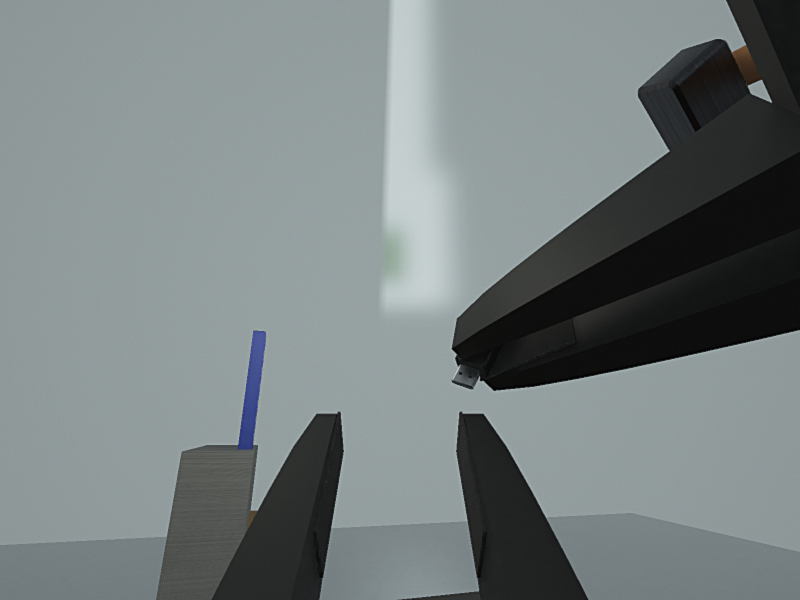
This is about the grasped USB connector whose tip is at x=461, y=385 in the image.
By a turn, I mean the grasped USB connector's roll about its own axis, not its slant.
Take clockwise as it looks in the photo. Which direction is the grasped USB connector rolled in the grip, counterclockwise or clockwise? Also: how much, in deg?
30° clockwise
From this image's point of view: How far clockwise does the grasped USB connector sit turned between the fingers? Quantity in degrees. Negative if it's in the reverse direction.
30
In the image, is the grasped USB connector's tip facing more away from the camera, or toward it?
toward
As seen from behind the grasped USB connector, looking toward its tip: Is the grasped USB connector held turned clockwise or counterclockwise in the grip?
counterclockwise
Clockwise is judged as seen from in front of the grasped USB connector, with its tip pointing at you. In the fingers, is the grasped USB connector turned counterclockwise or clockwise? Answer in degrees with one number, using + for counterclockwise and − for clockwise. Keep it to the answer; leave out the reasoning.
-30
